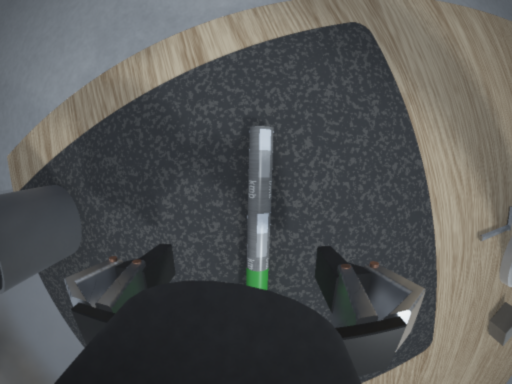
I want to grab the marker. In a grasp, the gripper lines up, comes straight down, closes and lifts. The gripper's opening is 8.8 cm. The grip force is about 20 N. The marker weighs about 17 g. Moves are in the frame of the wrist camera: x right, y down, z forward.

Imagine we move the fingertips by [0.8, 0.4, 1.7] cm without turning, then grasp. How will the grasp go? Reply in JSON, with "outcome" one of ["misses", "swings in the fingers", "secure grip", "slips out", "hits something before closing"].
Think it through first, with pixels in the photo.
Open fingertips: [192, 258] and [320, 259]
Their height above the table: 2.2 cm
Way in: clear.
Between the pads: nothing. They close 0.6 cm short of it.
Answer: {"outcome": "misses"}

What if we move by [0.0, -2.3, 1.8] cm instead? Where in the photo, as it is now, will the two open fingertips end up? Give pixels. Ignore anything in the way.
[181, 220] and [310, 221]

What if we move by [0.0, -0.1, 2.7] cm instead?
[186, 248] and [306, 250]

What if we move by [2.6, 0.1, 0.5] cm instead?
[214, 260] and [350, 258]

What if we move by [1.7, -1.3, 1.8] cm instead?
[205, 235] and [333, 235]
